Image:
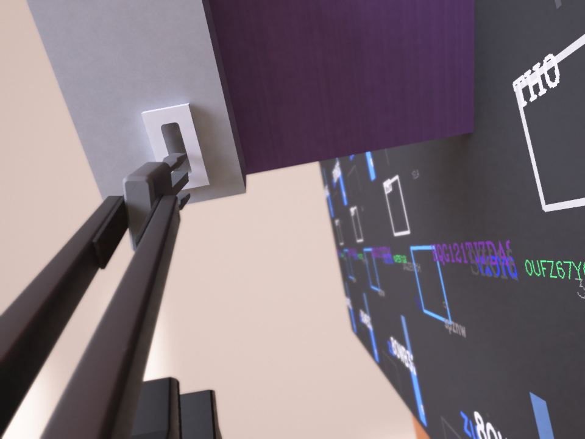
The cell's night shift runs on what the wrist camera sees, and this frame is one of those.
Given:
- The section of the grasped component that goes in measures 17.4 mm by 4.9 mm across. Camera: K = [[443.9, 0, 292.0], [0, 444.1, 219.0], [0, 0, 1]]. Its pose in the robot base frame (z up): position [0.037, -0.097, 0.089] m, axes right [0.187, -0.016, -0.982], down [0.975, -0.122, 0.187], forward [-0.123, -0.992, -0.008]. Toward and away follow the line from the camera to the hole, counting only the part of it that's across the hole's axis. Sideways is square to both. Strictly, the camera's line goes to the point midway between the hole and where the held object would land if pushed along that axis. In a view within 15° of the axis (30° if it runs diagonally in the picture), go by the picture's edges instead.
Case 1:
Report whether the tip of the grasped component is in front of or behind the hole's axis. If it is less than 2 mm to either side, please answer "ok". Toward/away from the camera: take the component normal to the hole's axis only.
behind

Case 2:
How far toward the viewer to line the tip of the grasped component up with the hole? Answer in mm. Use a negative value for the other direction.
7

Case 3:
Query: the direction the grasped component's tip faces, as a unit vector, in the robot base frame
[-0.46, -0.88, -0.10]

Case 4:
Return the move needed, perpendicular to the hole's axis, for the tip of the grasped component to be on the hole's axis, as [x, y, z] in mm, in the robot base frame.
[-7.2, 4.5, -0.4]

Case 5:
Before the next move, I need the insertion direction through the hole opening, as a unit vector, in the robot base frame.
[-0.53, -0.85, 0.00]

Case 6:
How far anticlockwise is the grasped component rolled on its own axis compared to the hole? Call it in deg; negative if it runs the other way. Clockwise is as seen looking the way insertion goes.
-10

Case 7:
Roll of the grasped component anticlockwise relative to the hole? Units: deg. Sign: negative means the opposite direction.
-10
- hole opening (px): (176, 150)
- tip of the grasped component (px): (181, 175)
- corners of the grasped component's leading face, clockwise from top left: (172, 153), (187, 153), (190, 197), (176, 197)
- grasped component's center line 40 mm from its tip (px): (140, 217)
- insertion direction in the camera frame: [-0.09, -0.42, 0.91]
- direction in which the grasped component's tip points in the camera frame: [0.03, -0.36, 0.93]
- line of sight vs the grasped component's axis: 22°
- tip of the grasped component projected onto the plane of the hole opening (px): (182, 174)
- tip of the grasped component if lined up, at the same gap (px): (176, 151)
